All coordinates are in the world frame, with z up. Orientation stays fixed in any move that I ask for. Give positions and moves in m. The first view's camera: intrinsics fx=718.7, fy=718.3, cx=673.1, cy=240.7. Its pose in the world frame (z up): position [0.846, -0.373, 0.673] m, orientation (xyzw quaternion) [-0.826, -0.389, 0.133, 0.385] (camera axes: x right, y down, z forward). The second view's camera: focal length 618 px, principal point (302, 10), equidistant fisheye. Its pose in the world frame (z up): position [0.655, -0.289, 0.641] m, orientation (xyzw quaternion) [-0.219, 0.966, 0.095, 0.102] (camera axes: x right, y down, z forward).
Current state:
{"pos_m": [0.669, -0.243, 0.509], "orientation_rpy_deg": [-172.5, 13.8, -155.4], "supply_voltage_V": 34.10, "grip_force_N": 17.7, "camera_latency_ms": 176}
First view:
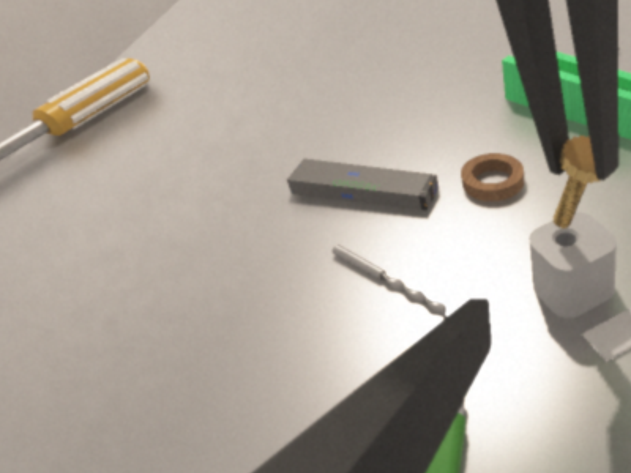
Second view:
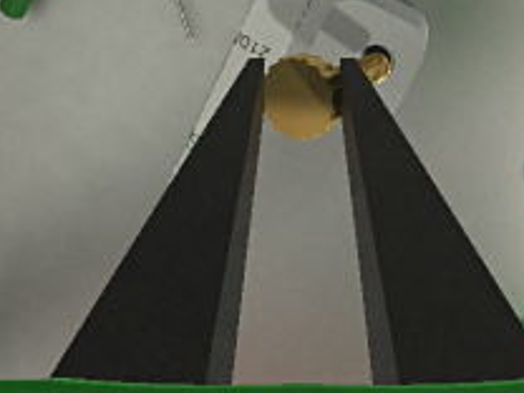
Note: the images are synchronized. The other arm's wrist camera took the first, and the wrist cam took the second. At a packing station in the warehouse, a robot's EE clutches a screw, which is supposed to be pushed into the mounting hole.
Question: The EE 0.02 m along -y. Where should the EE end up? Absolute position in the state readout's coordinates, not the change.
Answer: [0.669, -0.263, 0.509]

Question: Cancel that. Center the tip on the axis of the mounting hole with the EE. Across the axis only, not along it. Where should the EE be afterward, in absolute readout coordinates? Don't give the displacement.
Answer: [0.671, -0.242, 0.509]
